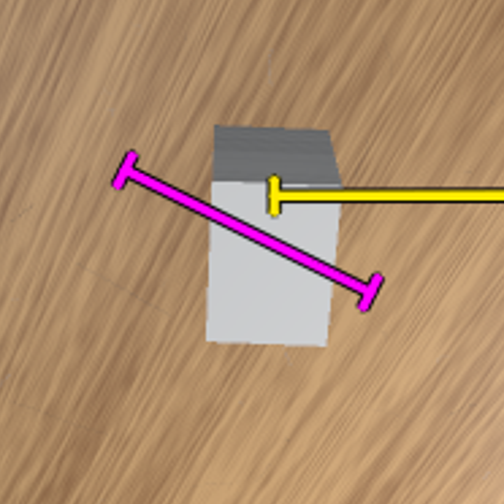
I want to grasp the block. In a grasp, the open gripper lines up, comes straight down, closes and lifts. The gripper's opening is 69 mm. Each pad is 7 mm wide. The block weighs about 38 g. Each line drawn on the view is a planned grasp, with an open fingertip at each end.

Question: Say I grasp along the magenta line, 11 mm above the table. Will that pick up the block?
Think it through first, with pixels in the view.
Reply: Open fingertips: (125, 170) and (370, 292)
Way in: clear.
The fingers overlap it by 28 mm from their tips.
Width at the pads: 33 mm
Once gripped, the pads press on it about 20° from head-on.
Weight: about 38 g
Center of mass: (268, 232), 5 mm horizontally from the middle of where it's gripped
The pads can hold that.
Answer: Yes.
